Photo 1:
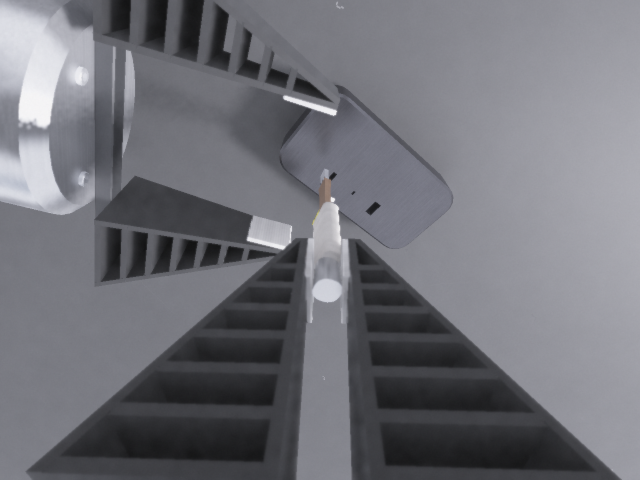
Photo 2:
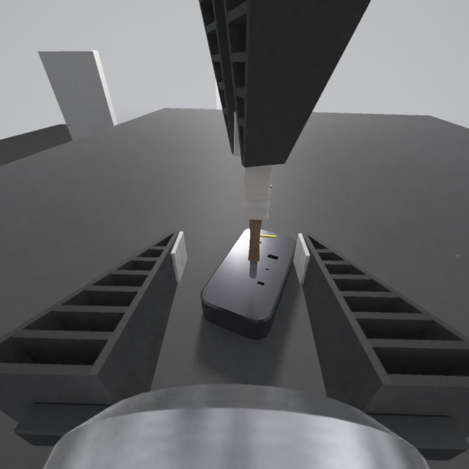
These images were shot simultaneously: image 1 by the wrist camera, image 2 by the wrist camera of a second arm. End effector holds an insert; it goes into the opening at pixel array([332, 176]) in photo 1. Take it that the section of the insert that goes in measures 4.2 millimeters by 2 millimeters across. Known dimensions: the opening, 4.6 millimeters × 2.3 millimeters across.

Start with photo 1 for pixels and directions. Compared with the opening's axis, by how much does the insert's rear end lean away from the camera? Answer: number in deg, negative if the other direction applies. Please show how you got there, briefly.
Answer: If it were straight, the insert would be seen about 23° from end-on
It's seen about 23° from end-on
Its rear end leans 23 - 23 = 0°
Answer: 0

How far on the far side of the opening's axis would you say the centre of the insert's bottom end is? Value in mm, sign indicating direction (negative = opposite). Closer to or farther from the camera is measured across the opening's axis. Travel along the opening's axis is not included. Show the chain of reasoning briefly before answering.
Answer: Photo 1: leading end at [324, 171], opening at [332, 176]
Photo 2: leading end at [252, 278], opening at [260, 283]
Let g be the gap along the axis, d the offset away from photo 1's camera, and s the offset to the right in photo 1
s ≈ -3.9 mm
In photo 1 it looks -2.5 mm out along the axis: 0.4 g + 0.91 d + 0.02 s = -2.5
In photo 2 it looks 2.5 mm out along the axis: 0.67 g + 0.34 d + 0.66 s = 2.5
Solving: g = 11.5 mm, d = -7.7 mm
Answer: -7.7

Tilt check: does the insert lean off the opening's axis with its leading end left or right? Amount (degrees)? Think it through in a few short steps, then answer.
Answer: Leading end at [324, 171]
50 mm back along its center line: [325, 226]
If it were straight, that would be at [323, 227]
The difference has a component of 2.0 px right
At about 2.83 px/mm, that's 2.0 / 2.83 = 0.7 mm
Its rear end leans asin(0.7 / 50) = 1° that way, so its leading end points left
Answer: Left, 1°

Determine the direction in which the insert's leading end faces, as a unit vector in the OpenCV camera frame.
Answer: [0.00, -0.54, 0.84]

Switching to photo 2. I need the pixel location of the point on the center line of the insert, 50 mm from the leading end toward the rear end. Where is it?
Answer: [256, 204]

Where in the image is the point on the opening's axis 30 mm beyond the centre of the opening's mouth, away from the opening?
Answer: [264, 247]

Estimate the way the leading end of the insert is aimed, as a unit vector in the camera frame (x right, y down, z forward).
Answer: [0.01, 0.82, 0.58]

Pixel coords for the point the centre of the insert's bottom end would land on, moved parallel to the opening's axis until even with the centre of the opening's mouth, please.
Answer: [252, 290]

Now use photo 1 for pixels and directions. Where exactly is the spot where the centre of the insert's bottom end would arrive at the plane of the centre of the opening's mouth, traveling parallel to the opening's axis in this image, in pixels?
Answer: [324, 162]
